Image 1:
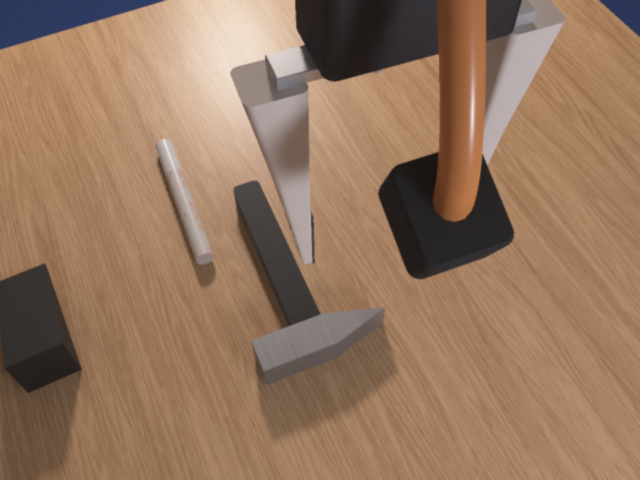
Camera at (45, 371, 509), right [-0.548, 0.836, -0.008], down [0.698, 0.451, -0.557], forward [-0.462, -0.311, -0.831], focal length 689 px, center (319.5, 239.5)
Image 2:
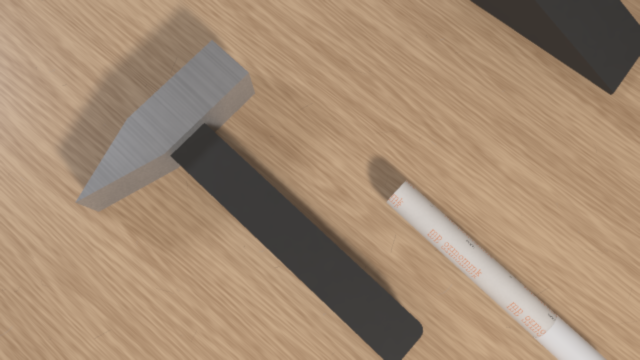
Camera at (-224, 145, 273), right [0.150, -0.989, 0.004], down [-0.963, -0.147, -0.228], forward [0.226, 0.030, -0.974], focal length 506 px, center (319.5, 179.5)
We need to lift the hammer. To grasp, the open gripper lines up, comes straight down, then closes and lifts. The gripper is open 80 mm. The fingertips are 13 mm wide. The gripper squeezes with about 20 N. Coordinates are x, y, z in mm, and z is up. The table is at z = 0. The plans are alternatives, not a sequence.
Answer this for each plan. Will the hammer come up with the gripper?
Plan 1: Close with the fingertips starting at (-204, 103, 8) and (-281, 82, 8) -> No.
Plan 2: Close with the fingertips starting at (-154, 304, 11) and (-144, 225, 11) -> No.
